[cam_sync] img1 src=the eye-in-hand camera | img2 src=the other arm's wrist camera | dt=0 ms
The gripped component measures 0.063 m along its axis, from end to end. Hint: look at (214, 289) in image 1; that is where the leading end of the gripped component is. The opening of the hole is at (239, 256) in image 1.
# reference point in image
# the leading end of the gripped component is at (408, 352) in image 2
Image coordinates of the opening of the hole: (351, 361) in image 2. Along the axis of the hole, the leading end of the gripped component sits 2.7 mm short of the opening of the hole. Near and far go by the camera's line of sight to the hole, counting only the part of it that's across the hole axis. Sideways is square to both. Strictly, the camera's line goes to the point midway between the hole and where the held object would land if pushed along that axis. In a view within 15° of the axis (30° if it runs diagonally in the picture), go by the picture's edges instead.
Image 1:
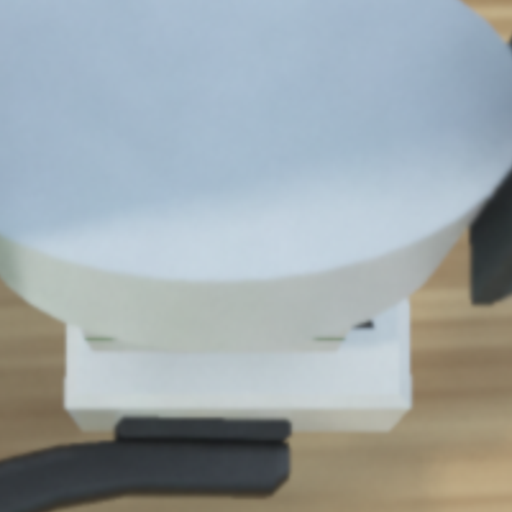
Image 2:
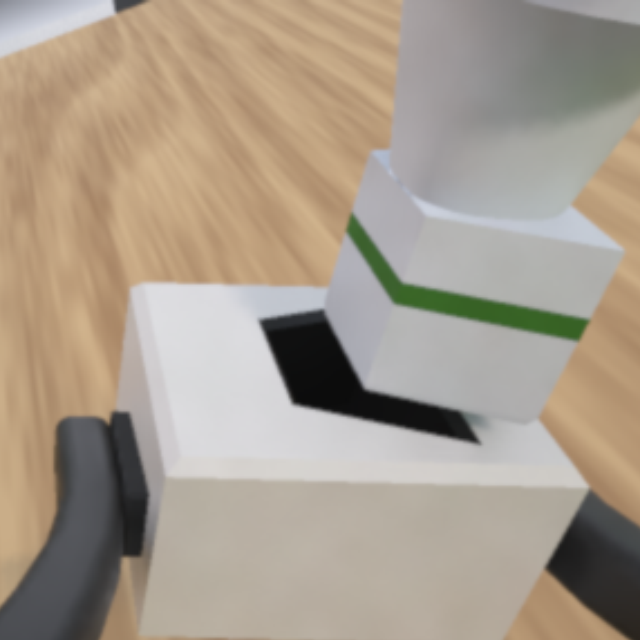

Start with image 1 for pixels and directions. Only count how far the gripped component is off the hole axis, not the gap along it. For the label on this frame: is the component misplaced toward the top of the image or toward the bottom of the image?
Bottom

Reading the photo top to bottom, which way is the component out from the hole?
Toward the bottom

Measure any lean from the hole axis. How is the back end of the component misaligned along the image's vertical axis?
Tilted down

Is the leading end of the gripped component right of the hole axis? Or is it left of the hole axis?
Left

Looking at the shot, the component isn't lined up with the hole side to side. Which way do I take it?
Right
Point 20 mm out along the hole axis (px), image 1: (243, 206)
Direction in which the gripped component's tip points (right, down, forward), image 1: [0.00, 0.11, 0.99]
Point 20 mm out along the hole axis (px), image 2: (413, 159)
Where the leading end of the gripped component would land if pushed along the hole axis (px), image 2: (400, 376)
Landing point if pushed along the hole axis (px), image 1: (214, 294)
